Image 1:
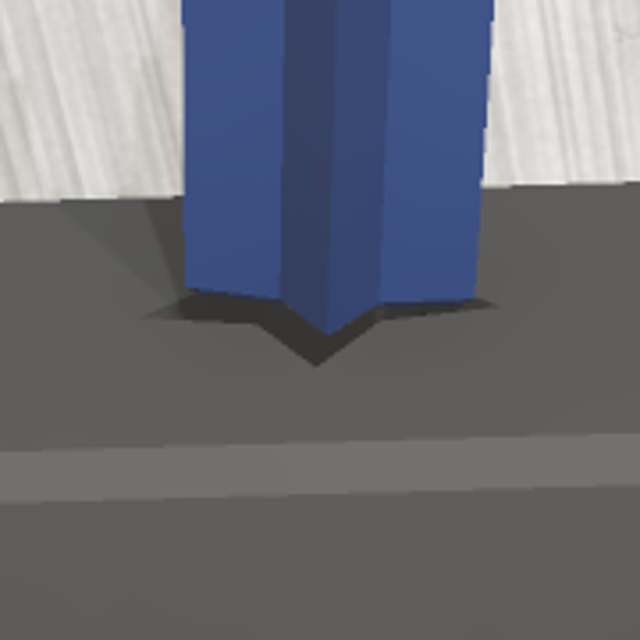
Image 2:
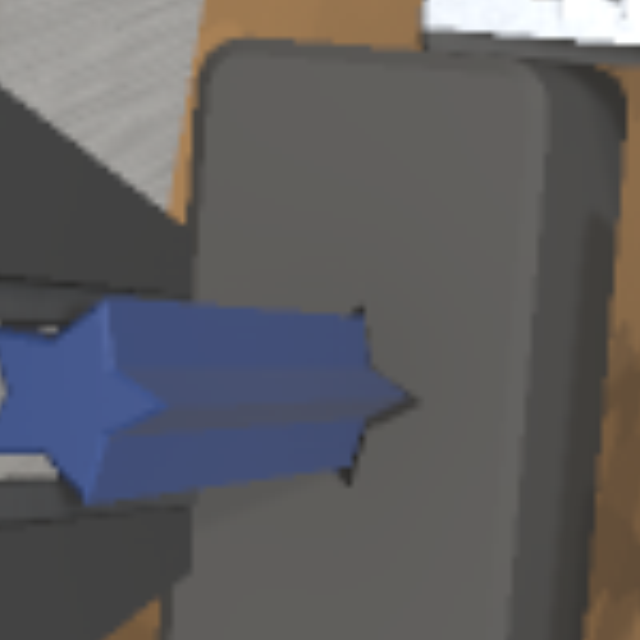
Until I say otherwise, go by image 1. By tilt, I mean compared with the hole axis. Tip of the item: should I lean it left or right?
Right.
